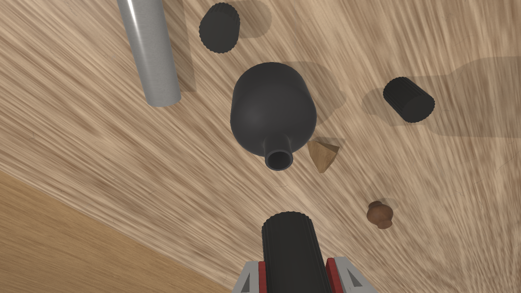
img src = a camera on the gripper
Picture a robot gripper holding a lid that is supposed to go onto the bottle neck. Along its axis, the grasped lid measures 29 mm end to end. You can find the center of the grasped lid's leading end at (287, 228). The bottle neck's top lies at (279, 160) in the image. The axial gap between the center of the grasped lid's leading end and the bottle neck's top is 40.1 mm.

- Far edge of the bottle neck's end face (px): (280, 171)
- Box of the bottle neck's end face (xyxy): [265, 149, 293, 171]
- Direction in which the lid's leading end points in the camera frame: [-0.06, -0.57, 0.82]
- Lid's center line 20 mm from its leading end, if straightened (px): (294, 280)
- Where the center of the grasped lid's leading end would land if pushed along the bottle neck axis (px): (278, 162)

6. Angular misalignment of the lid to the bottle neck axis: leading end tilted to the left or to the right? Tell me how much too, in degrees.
Left, 2°
